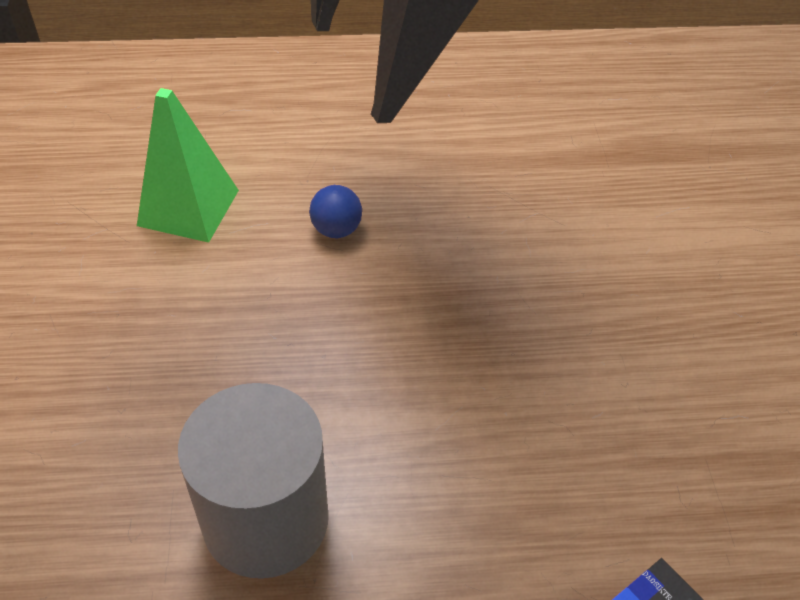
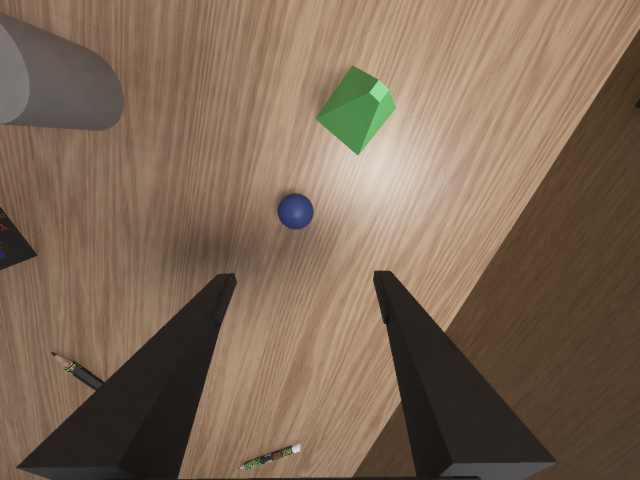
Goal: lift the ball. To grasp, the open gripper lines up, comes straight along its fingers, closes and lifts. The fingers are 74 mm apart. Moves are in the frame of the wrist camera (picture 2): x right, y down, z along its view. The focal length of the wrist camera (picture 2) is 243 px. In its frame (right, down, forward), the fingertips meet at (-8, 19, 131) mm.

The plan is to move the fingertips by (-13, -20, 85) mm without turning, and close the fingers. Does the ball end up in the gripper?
No

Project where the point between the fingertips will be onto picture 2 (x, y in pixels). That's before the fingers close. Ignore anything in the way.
(295, 239)

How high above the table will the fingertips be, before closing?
12 mm
